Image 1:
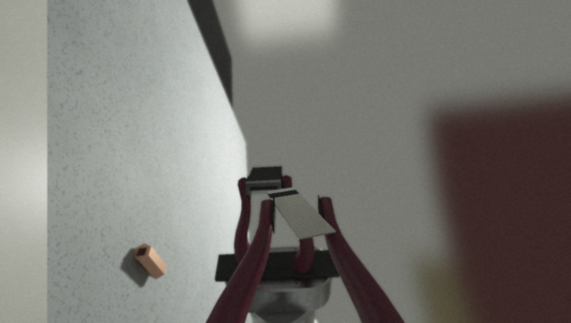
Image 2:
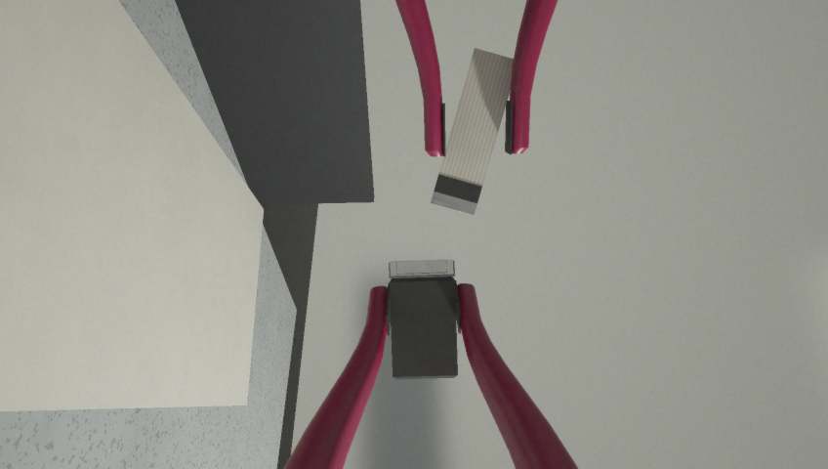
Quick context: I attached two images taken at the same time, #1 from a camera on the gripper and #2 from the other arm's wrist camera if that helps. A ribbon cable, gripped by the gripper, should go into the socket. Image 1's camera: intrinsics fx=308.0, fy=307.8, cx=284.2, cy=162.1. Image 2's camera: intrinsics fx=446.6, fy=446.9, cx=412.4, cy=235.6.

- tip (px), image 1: (280, 190)
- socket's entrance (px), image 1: (263, 188)
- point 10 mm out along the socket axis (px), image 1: (261, 194)
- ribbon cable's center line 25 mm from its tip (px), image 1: (294, 207)
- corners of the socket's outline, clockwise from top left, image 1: (249, 187), (276, 186), (277, 189), (249, 190)
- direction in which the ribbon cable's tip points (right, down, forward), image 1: [-0.29, -0.25, 0.93]
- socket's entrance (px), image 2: (421, 261)
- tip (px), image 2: (452, 209)
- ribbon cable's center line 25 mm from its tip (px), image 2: (472, 136)
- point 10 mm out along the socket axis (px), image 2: (420, 230)
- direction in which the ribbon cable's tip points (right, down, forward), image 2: [-0.27, 0.96, 0.06]
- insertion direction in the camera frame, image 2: [0.03, 1.00, 0.03]
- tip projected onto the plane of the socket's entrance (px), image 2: (453, 258)
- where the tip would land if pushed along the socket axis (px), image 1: (281, 180)
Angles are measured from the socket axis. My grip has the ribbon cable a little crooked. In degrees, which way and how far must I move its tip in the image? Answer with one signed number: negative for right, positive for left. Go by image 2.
-18°
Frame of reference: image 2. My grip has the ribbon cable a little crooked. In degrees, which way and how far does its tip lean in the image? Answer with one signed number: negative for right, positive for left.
18°
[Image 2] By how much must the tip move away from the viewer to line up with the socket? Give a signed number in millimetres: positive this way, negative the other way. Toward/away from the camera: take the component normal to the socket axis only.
-4.8
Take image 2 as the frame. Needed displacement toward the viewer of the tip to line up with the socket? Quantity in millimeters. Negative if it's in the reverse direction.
+4.8
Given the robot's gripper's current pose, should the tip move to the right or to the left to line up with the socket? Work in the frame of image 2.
left
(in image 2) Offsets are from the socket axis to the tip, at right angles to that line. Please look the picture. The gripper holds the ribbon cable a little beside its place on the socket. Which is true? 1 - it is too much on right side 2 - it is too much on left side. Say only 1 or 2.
1
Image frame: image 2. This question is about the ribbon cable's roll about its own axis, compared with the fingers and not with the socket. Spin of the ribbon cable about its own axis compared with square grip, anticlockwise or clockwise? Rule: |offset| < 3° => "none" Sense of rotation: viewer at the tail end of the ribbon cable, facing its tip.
none
